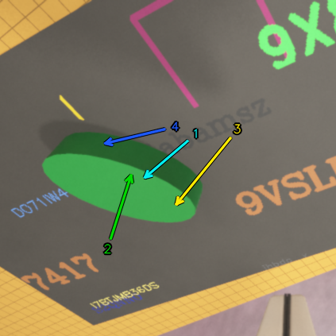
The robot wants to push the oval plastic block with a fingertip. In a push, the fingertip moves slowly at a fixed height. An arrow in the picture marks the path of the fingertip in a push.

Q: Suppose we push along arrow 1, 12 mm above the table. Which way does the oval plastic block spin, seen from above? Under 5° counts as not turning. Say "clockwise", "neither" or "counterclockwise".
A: clockwise
